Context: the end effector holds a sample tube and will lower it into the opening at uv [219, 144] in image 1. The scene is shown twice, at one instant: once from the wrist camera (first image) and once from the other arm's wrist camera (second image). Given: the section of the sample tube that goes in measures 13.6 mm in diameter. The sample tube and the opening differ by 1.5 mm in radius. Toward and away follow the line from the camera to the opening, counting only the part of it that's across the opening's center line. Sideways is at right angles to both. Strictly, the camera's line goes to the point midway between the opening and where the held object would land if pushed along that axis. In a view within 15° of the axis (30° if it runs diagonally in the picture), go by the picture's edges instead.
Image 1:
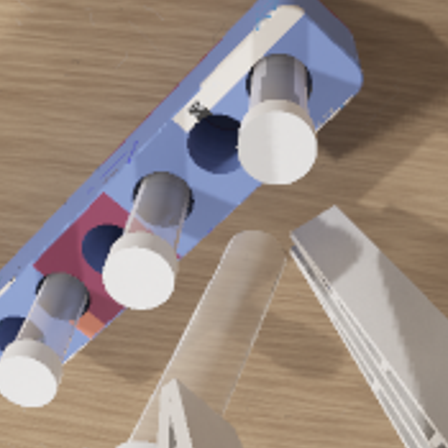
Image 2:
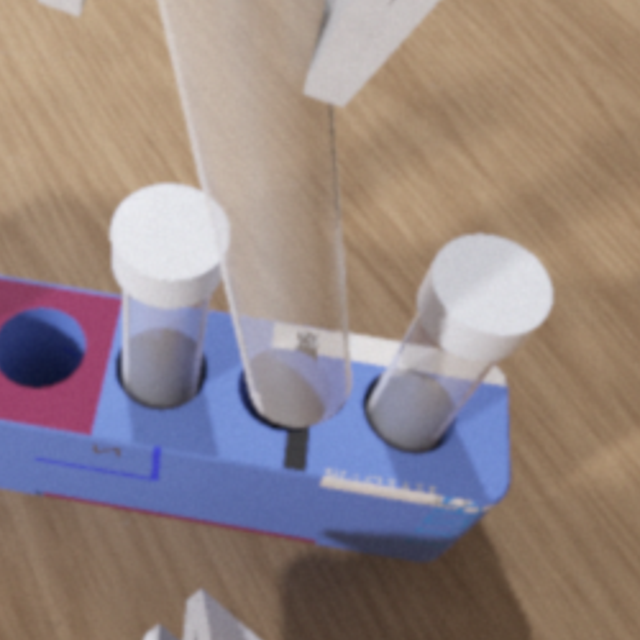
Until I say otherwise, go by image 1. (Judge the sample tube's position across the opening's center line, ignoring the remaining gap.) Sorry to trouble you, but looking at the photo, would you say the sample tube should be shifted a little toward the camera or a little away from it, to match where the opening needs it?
toward

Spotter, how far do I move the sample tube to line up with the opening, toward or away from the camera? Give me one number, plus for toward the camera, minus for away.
+11 mm

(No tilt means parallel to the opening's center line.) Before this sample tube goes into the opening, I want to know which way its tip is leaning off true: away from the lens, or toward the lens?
Toward the lens

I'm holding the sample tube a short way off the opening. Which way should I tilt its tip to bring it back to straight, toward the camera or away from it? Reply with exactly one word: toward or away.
away

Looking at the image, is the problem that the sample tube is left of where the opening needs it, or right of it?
It's right of it.

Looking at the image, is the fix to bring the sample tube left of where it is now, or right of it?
The fix is to bring it left.

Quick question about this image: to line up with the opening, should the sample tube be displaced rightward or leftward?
It should be displaced leftward.

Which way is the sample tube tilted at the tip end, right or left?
Right

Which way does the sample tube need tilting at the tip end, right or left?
Left
